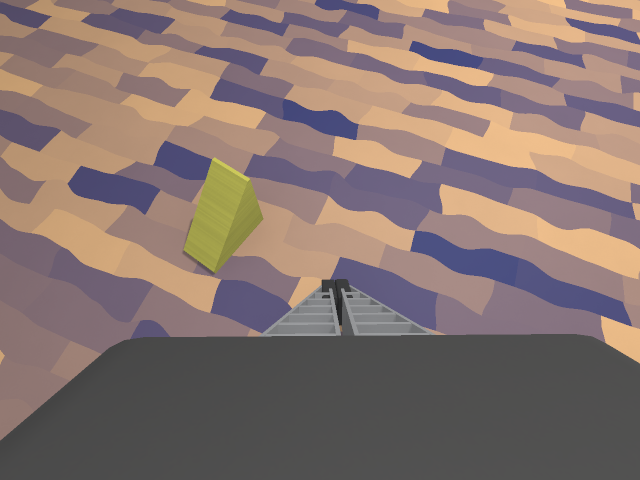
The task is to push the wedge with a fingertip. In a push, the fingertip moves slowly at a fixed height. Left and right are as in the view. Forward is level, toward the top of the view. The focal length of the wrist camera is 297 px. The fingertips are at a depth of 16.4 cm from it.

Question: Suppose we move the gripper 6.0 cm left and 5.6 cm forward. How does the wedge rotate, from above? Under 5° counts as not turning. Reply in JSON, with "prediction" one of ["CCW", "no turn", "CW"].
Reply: {"prediction": "CCW"}
